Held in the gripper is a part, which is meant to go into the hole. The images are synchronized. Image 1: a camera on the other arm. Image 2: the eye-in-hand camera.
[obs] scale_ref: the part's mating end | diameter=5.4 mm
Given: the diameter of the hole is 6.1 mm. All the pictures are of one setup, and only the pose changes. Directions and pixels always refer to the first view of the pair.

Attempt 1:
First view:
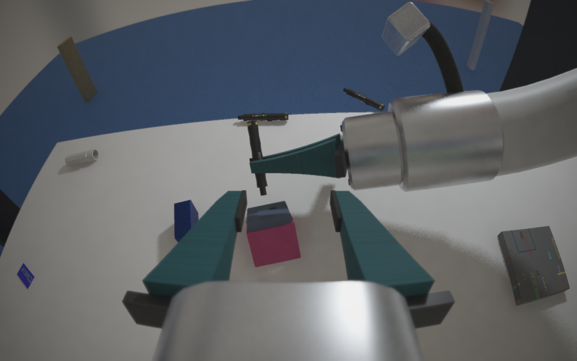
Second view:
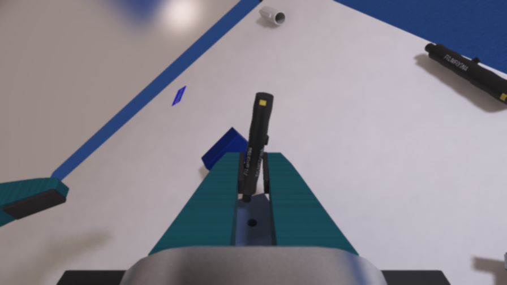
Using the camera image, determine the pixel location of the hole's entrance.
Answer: (272, 208)
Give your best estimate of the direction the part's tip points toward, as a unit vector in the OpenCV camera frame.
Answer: [0.16, 0.99, 0.06]

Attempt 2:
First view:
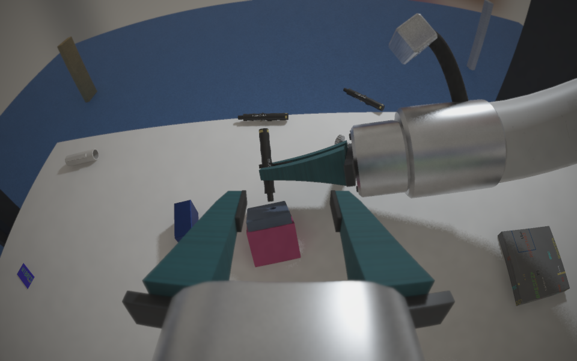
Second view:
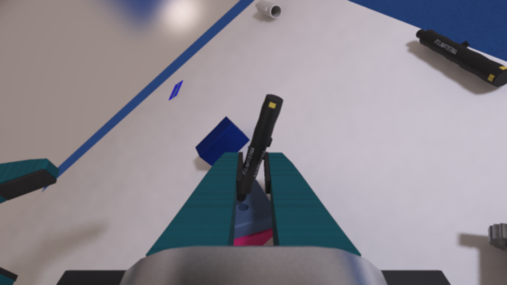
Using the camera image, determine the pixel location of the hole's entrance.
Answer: (272, 208)
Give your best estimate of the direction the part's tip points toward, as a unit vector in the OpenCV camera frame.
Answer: [0.11, 0.99, -0.06]

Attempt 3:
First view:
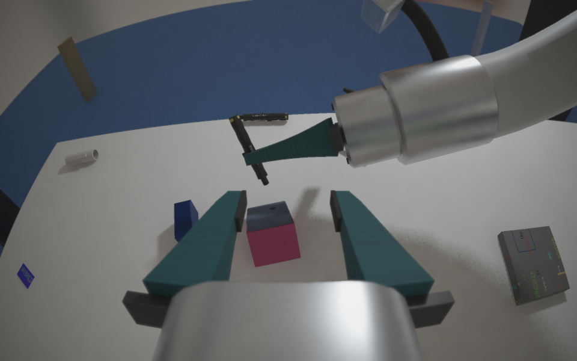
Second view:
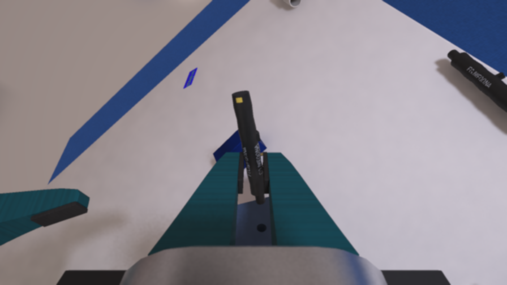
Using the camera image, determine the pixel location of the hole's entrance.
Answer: (272, 208)
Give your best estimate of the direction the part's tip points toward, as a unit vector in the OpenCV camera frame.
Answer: [0.41, 0.86, 0.30]

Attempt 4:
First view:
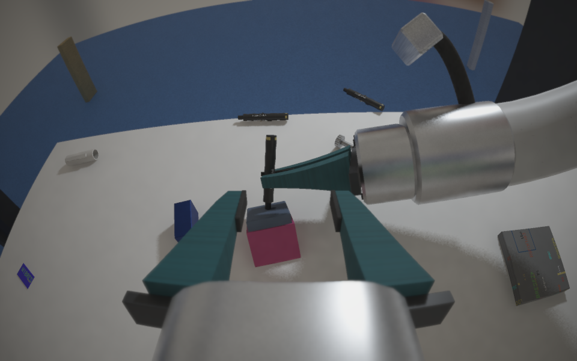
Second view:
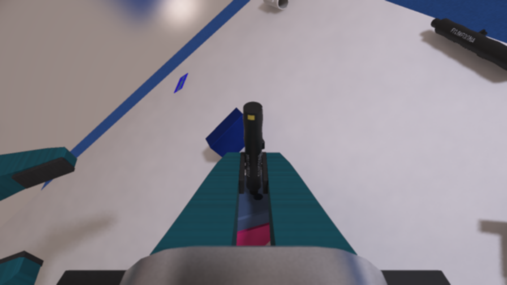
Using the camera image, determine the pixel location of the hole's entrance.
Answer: (272, 208)
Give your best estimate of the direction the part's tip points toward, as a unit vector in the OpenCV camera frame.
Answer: [-0.06, 0.96, 0.27]

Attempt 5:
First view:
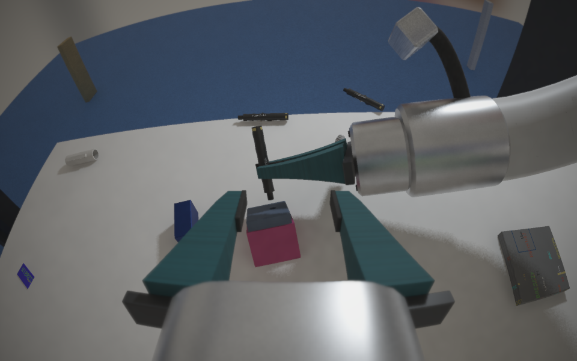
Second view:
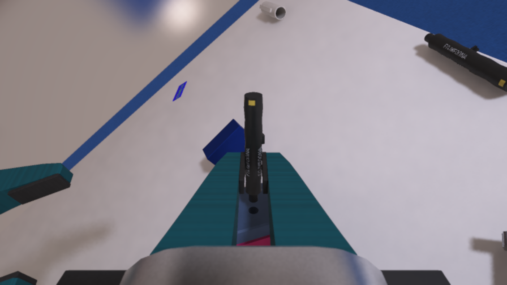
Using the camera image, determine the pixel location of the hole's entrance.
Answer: (272, 208)
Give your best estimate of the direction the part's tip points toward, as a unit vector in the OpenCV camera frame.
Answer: [0.18, 0.96, 0.21]

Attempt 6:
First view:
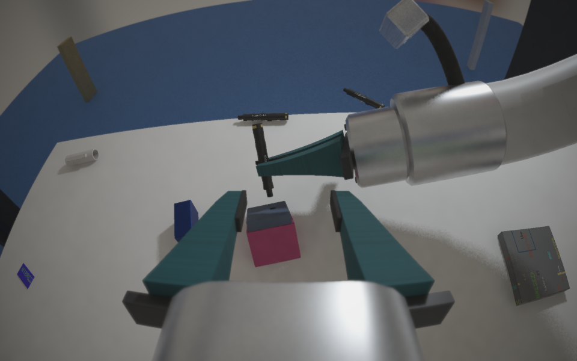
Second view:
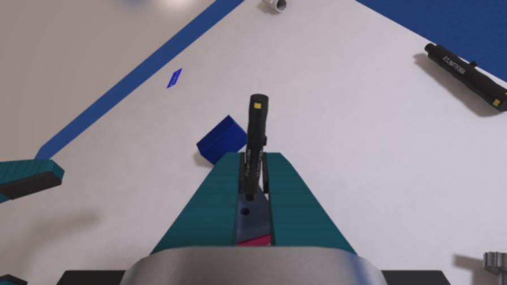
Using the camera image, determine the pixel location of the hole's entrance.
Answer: (272, 208)
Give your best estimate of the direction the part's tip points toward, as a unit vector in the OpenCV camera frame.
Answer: [0.17, 0.97, 0.19]
